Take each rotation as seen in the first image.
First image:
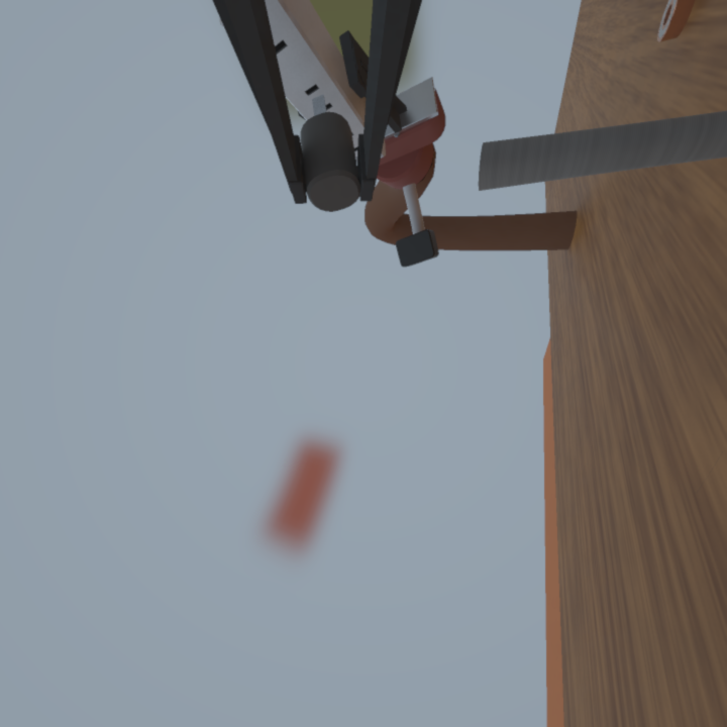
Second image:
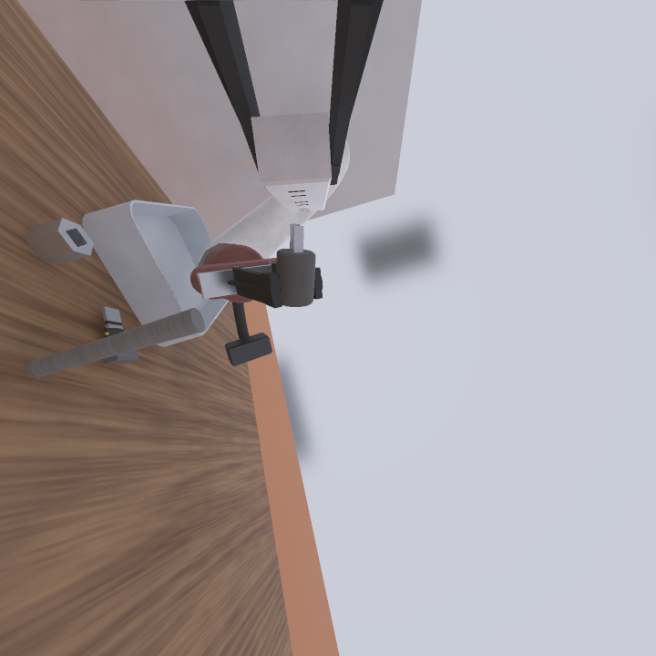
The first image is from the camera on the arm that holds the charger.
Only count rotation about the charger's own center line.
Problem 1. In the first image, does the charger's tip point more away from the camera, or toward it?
Away

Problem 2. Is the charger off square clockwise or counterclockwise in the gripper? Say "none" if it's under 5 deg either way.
Counterclockwise
